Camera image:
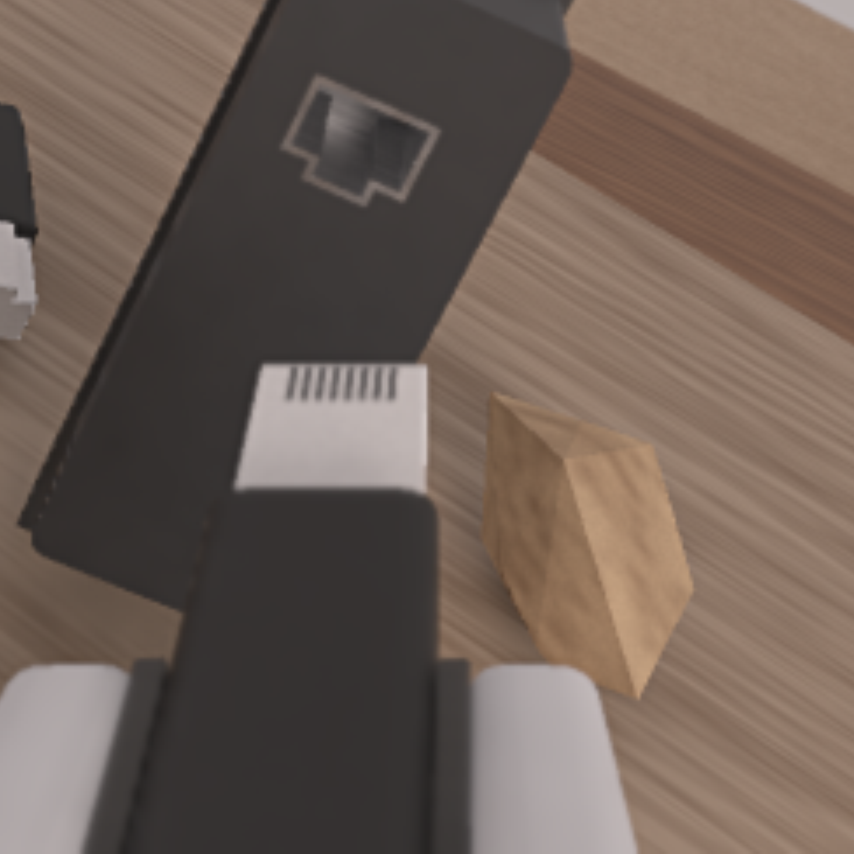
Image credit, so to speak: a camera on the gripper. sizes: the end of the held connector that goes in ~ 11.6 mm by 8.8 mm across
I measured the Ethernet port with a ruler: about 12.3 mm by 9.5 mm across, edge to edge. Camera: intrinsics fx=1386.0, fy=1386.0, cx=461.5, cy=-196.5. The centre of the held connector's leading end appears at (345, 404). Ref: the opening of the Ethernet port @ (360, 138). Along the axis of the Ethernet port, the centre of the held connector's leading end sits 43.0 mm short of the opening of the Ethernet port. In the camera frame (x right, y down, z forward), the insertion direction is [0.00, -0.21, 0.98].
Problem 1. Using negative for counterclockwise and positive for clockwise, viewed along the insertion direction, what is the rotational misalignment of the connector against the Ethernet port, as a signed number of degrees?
-26°

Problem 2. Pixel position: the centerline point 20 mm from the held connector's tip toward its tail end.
(317, 629)

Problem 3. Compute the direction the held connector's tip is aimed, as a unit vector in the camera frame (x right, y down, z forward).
[0.00, -0.22, 0.97]

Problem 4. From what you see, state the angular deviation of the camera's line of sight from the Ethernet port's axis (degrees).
26

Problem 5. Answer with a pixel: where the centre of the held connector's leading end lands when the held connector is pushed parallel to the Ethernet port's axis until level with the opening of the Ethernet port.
(378, 137)

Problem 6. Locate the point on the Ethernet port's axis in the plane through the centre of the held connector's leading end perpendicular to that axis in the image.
(320, 406)
